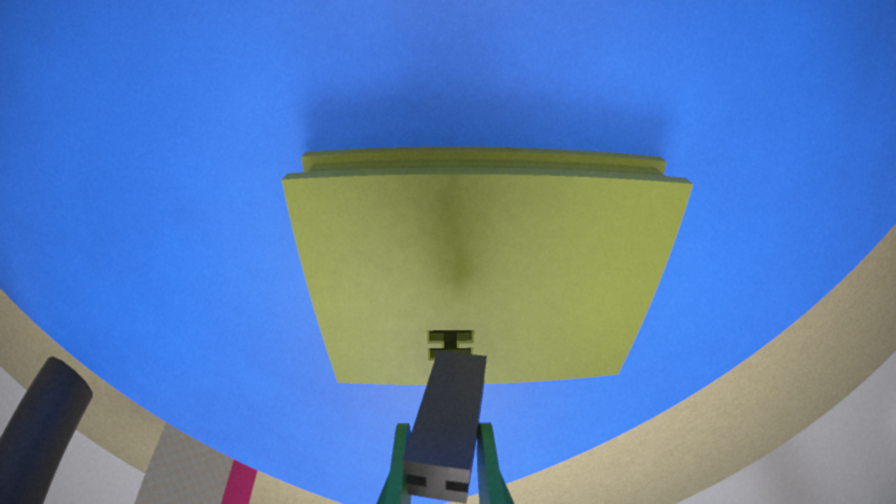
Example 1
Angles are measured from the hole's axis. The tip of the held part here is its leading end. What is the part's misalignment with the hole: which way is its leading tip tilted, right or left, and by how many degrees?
Right, 10 degrees
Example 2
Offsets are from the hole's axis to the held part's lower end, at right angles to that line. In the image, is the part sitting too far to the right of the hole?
Yes
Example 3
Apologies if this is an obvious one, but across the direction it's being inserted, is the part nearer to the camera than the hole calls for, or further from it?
nearer
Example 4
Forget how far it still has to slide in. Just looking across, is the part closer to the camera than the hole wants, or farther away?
closer
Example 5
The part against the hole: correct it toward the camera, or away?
away
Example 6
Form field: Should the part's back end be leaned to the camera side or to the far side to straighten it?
The back end should be leaned 13° to the far side.
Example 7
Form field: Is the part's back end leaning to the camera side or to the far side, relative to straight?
The back end leans 13° to the camera side.
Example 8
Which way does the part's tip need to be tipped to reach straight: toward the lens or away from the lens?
Toward the lens, by 13°.
